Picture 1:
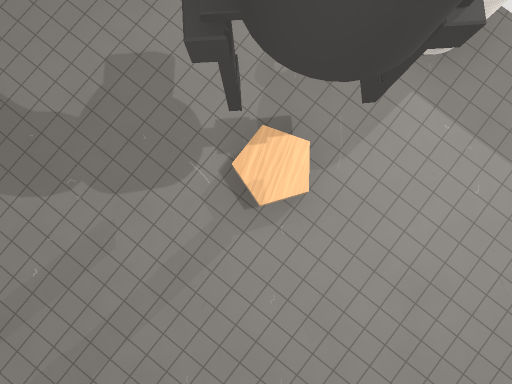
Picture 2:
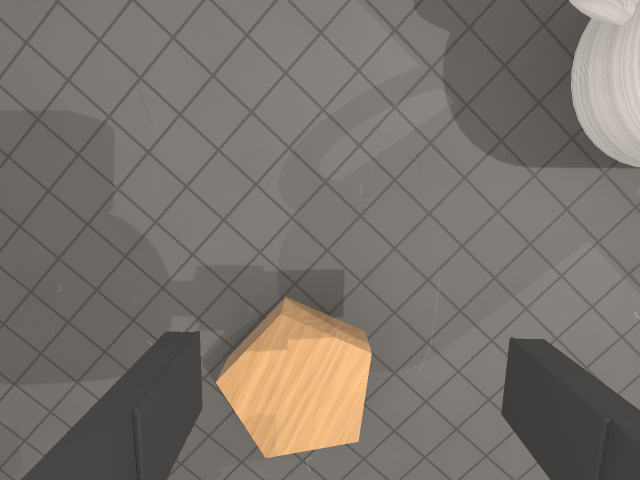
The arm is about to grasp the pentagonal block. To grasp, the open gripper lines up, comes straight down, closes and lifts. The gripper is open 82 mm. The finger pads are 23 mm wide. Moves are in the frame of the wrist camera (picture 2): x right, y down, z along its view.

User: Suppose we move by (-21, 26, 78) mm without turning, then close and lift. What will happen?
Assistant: It's held firmly, and lifts cleanly.

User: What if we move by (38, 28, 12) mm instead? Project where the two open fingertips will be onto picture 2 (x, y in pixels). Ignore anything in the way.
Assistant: (341, 449) and (612, 455)

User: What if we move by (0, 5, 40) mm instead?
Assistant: (234, 347) and (453, 351)
